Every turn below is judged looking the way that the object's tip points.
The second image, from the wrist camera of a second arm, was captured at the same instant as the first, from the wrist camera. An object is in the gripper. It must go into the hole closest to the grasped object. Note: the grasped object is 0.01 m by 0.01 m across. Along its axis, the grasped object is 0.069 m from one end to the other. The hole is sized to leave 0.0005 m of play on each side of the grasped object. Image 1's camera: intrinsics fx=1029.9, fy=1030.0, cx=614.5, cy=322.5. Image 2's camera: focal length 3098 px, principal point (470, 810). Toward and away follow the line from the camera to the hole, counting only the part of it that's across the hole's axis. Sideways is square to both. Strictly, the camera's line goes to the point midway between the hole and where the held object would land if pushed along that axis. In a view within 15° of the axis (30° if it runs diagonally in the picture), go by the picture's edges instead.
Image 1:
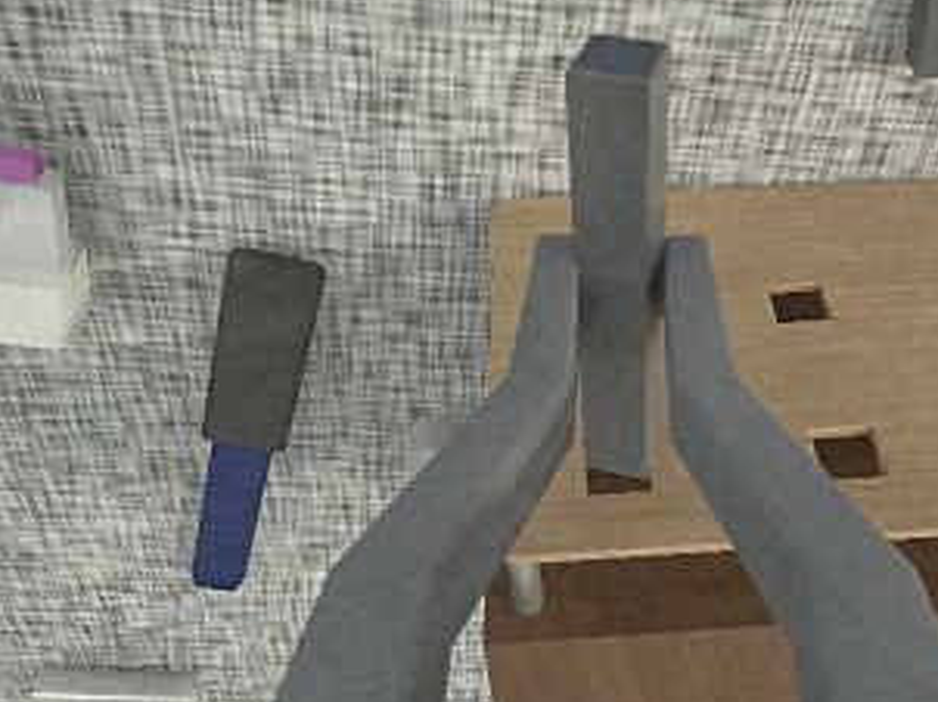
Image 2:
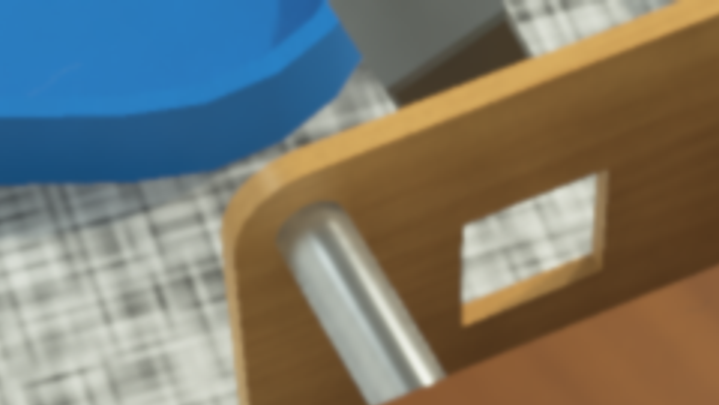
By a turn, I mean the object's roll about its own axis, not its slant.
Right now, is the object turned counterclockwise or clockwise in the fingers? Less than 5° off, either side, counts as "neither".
Clockwise
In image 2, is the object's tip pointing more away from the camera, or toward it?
Toward
